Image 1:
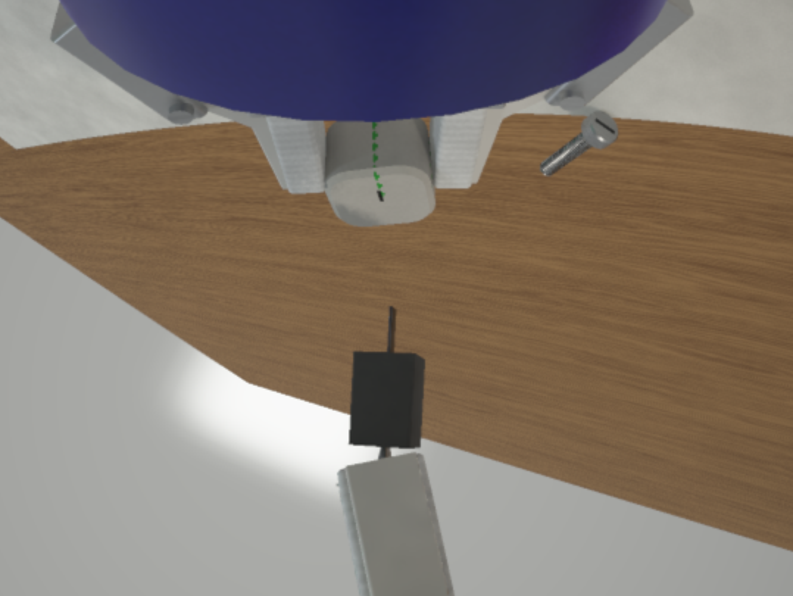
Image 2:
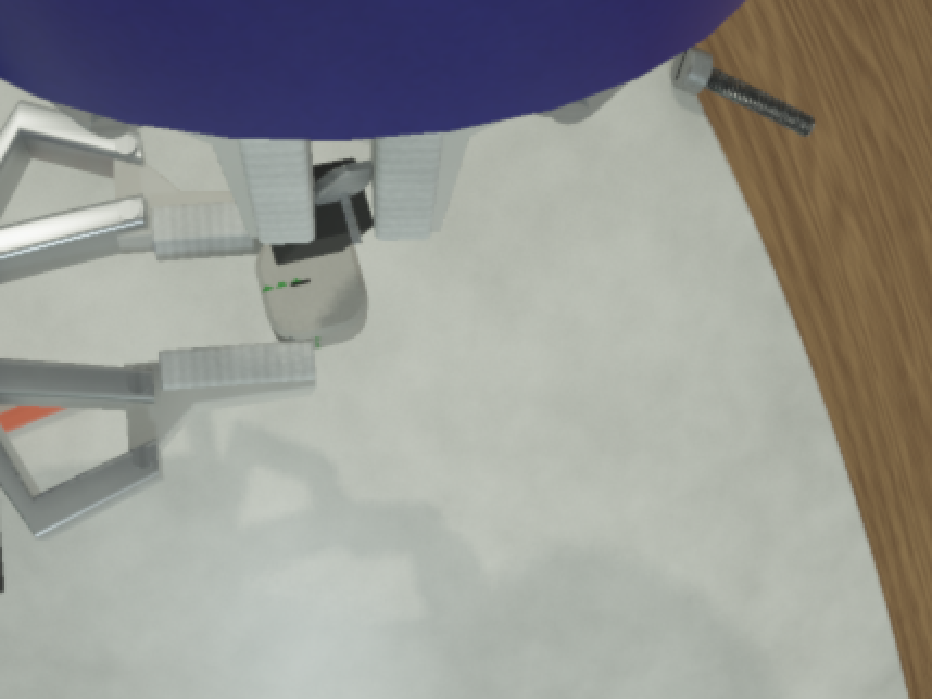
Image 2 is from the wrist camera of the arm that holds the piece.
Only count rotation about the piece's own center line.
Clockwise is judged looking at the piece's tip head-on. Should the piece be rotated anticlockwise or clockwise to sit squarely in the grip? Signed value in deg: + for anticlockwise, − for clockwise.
14
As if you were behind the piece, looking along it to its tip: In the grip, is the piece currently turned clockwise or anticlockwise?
Anticlockwise
